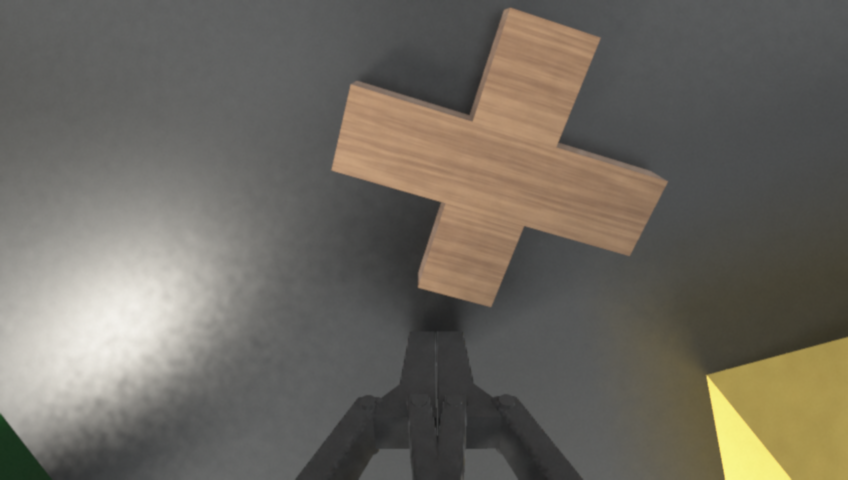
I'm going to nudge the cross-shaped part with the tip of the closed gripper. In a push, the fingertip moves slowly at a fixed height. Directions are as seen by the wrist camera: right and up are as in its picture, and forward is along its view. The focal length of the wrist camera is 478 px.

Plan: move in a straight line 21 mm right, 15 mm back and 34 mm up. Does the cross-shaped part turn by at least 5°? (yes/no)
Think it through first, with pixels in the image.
The push goes from (436, 345) to (500, 255).
In the image, it goes mostly up.
The center of mass is at (497, 170).
The push's line passes right of the center of mass.
Pushing up, right of the center of mass, turns it counterclockwise.
Answer: yes

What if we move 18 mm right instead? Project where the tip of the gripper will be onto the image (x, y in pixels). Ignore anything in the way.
(486, 345)

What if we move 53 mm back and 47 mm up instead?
(441, 206)
